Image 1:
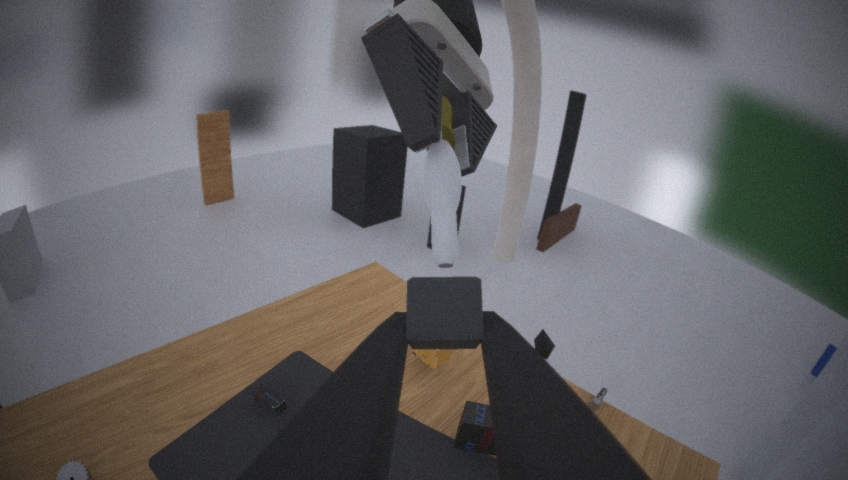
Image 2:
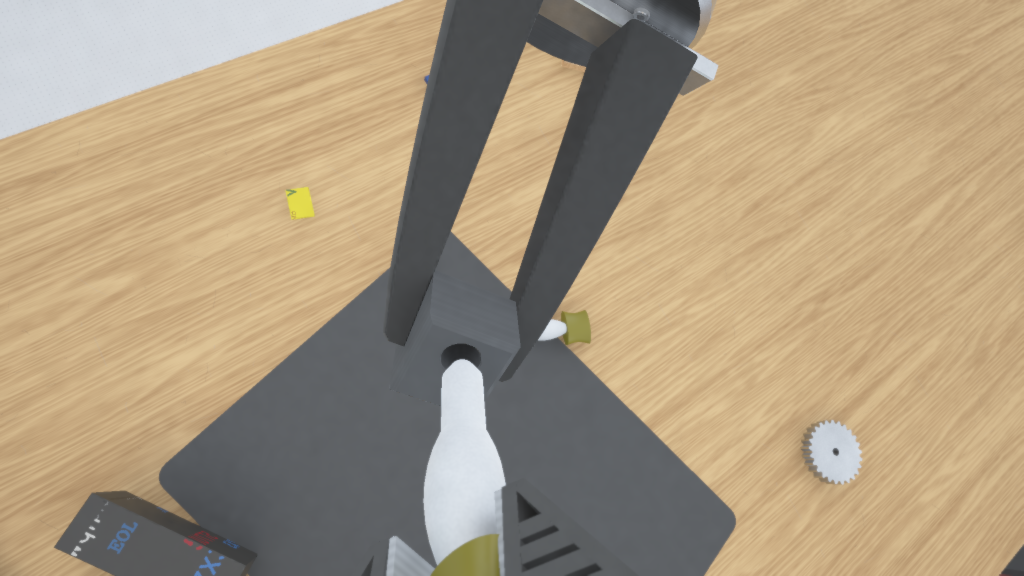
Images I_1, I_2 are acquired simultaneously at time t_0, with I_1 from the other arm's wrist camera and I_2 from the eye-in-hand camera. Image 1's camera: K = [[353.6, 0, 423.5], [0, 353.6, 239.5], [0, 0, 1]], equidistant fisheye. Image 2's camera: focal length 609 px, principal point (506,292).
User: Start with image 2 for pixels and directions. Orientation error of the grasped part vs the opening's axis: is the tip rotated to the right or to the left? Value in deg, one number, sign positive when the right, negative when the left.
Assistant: -2
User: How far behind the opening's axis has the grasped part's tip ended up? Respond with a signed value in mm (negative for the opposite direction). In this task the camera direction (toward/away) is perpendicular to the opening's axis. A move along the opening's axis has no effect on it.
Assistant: -2
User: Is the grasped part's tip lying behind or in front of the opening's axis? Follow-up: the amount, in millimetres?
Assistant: In front, 2 mm
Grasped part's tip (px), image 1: (445,265)
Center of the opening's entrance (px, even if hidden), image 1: (444,283)
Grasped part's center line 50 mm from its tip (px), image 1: (440,156)
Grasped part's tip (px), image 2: (462,368)
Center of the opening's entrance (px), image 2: (460,360)
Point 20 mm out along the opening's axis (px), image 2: (459,415)
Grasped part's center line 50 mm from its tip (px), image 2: (466,544)
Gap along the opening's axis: 6 mm
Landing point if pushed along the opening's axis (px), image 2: (462,353)
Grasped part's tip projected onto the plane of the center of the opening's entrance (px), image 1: (445,281)
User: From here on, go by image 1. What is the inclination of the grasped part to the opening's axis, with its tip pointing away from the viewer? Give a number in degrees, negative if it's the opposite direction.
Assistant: 1
